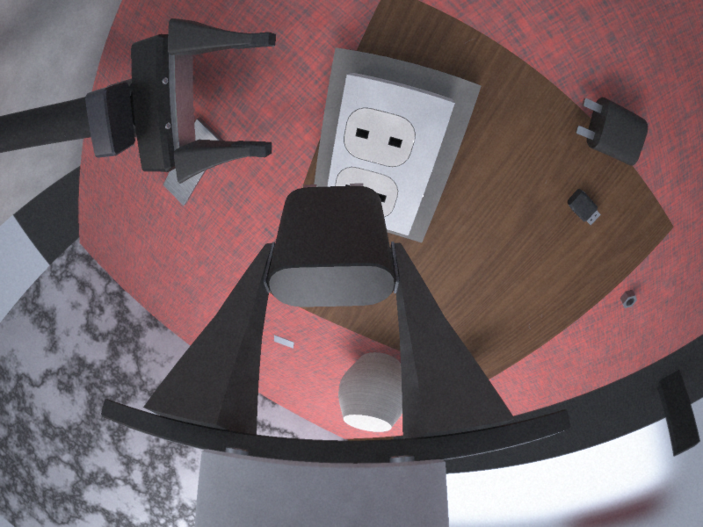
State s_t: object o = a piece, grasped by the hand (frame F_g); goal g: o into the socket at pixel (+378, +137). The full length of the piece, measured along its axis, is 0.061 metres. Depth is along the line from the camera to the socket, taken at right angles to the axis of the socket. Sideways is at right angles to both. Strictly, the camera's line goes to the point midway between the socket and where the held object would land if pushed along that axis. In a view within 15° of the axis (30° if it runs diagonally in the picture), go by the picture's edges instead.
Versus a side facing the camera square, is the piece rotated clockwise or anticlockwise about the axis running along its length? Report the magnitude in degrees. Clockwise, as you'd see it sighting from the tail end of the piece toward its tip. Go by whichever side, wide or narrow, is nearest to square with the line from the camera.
3.5 degrees anticlockwise

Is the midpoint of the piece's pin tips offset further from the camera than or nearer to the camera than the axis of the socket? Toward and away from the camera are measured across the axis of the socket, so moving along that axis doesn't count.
further

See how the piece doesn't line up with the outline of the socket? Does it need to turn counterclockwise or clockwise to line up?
clockwise

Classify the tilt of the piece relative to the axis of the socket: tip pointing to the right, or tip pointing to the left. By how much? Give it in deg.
16.4 degrees left

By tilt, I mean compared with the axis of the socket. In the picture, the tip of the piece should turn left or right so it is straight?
right
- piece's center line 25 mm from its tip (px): (332, 218)
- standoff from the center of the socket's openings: 62.6 mm
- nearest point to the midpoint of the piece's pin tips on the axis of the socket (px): (359, 172)
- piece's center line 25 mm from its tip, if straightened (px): (316, 212)
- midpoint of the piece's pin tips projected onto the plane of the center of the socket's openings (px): (359, 148)
